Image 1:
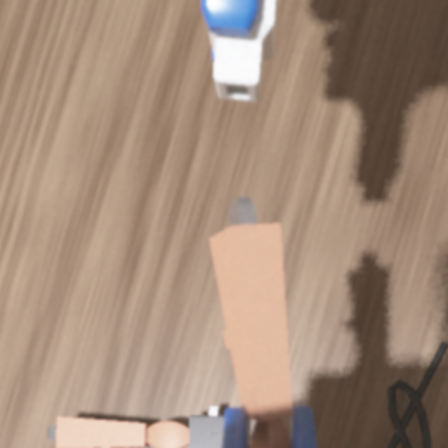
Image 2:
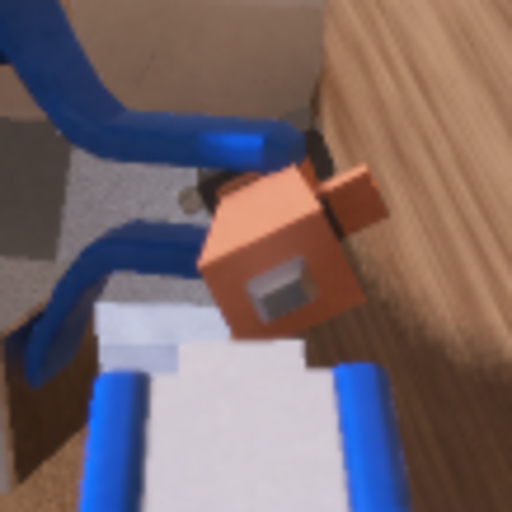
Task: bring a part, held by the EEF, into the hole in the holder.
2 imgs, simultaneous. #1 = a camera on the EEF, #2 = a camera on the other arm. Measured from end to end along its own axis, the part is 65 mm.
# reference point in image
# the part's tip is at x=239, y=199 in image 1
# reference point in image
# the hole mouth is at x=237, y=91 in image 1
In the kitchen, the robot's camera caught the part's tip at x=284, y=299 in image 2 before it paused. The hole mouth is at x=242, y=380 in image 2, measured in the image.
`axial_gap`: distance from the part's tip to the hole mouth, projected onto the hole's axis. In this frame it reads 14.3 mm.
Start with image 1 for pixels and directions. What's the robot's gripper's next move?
Tilt the part's rear end 12° to the left, pivoting on its tip. Twist it 24° anticlockwise, as seen from its rear end. Move the part 2 mm to the left and 3 mm toward the viewer. Then slide it straight in.
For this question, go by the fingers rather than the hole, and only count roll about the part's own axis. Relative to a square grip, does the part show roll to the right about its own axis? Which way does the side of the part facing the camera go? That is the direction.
Yes
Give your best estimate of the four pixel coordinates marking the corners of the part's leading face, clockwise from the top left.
x=230, y=202, x=237, y=197, x=249, y=197, x=241, y=201
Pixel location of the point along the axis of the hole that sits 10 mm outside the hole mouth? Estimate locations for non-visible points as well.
x=231, y=164
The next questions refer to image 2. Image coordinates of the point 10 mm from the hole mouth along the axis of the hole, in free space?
x=240, y=310
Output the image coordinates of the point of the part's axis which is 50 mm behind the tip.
x=266, y=177
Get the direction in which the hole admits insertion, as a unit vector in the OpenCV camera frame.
[0.03, 0.54, -0.84]
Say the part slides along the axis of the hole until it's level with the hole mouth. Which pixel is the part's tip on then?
x=292, y=396
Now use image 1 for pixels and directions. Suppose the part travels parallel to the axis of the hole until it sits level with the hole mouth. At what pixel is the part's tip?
x=247, y=100
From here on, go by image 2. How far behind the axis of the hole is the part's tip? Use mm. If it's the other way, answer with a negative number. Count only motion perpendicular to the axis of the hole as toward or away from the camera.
1
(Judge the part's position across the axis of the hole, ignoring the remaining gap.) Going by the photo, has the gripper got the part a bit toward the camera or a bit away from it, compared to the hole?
A bit away from the camera, 1 mm.
